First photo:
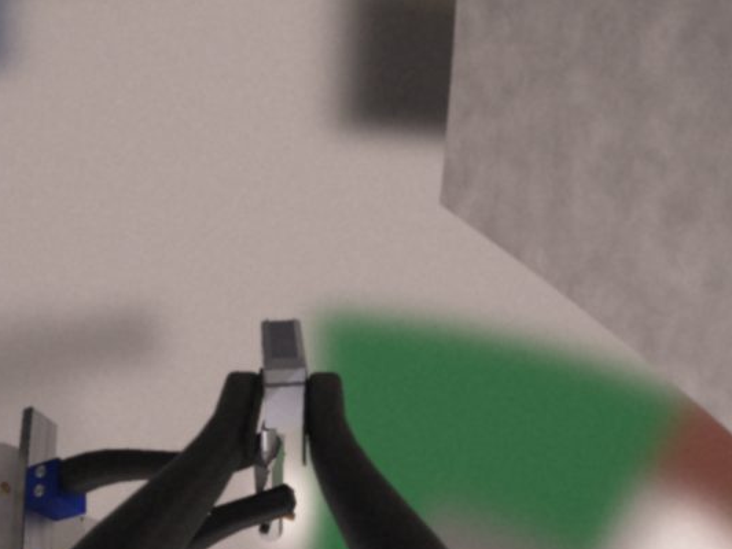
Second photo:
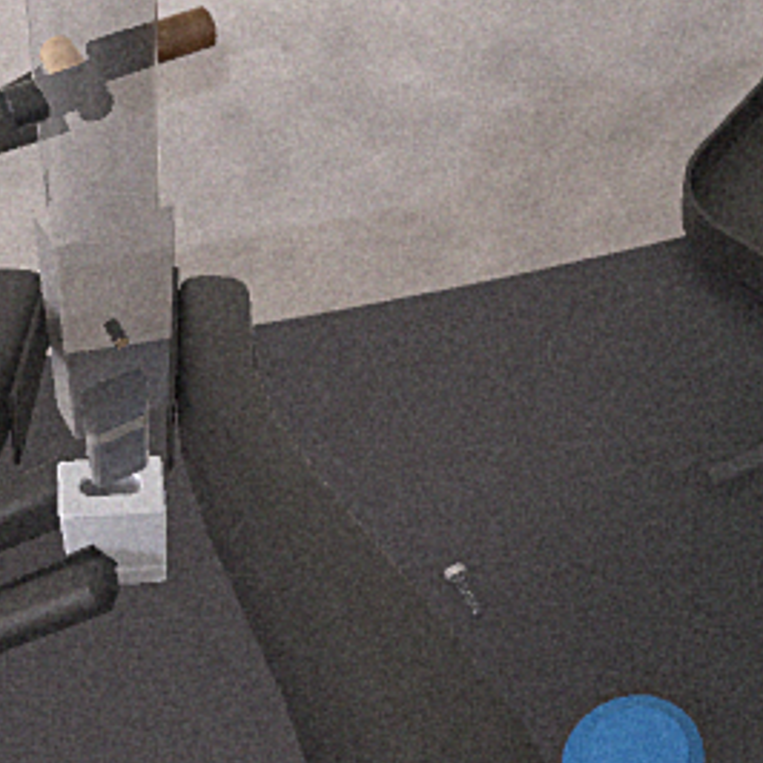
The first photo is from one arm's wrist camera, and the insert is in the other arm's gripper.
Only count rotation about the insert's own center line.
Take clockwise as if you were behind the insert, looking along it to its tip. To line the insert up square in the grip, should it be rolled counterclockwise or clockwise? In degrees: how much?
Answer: 30 deg clockwise
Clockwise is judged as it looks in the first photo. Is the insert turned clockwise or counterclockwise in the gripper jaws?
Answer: Clockwise
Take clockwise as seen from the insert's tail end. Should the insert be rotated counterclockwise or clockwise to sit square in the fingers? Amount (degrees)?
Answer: 30 deg clockwise
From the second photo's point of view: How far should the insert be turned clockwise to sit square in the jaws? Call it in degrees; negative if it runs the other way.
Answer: 30
